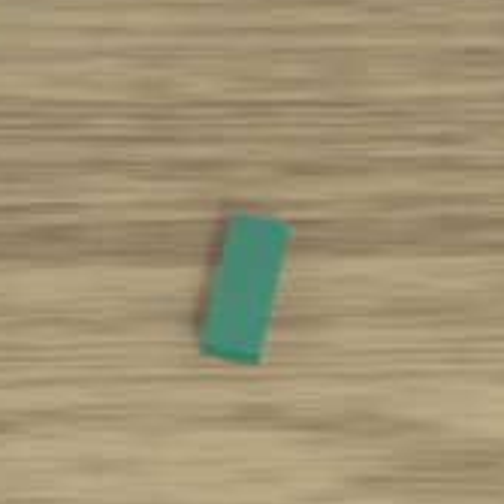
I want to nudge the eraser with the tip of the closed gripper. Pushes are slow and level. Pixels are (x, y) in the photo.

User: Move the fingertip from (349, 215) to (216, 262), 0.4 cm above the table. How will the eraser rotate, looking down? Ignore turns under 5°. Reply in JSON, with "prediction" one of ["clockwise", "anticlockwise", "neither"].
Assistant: {"prediction": "anticlockwise"}
